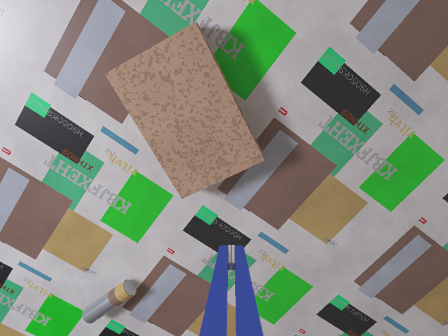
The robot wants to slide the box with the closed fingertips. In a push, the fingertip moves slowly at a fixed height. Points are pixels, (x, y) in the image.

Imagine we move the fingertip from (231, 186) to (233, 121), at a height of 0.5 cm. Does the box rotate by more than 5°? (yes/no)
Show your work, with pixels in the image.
In the image, it goes mostly up.
The center of mass is at (190, 116).
The push's line passes right of the center of mass.
Pushing up, right of the center of mass, turns it counterclockwise.
Answer: yes
